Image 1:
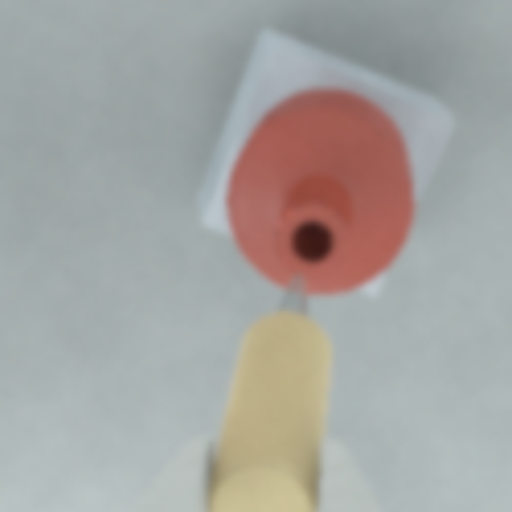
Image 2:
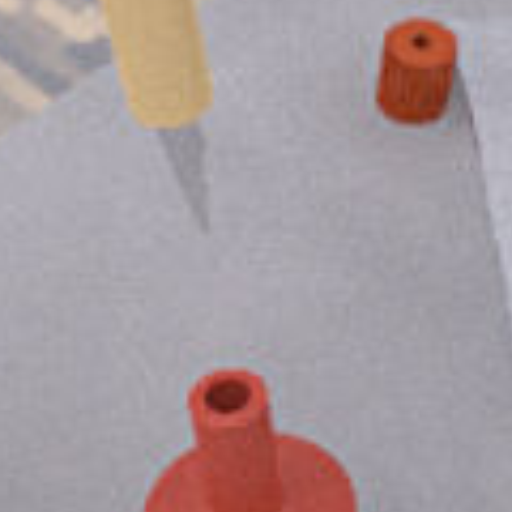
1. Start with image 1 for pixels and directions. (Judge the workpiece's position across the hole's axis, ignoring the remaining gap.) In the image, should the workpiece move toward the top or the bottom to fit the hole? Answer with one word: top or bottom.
bottom
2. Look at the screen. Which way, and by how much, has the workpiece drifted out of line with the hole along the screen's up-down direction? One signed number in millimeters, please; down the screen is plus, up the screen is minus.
-3.2 mm
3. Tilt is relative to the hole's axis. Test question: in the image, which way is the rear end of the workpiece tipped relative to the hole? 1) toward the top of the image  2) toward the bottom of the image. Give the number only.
2
